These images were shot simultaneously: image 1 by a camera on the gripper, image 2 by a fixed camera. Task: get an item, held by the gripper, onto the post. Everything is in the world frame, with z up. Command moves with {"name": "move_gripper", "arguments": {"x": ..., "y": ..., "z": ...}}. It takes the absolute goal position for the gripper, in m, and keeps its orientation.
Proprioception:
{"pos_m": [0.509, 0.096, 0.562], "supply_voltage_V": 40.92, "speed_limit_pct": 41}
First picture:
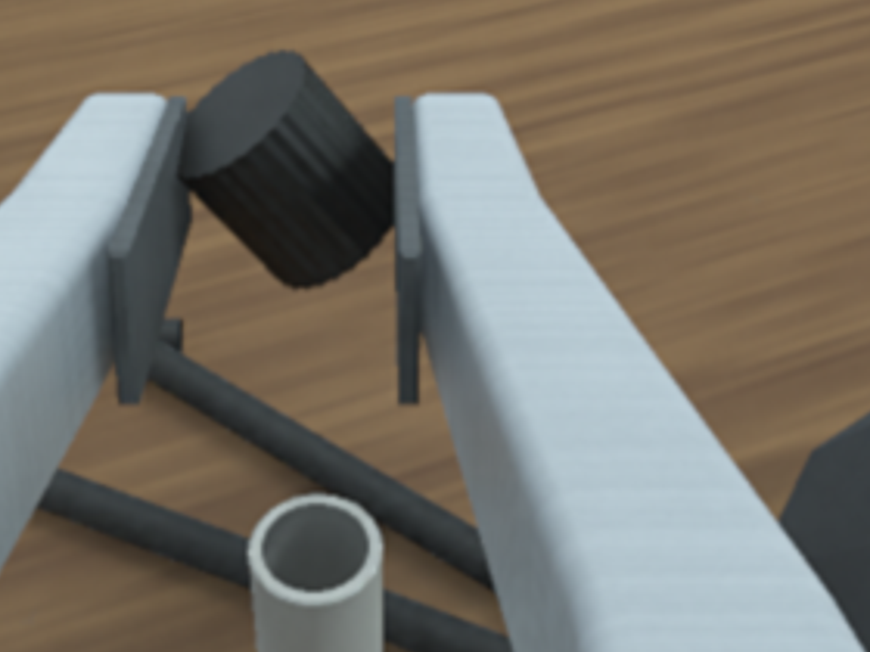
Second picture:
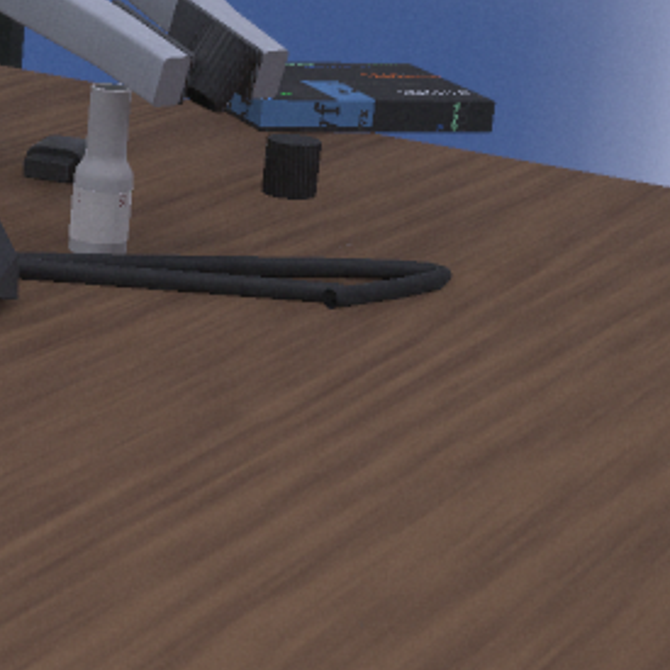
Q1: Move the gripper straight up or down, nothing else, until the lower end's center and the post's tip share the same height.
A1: {"name": "move_gripper", "arguments": {"x": 0.509, "y": 0.096, "z": 0.557}}
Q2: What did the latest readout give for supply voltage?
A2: 40.92 V
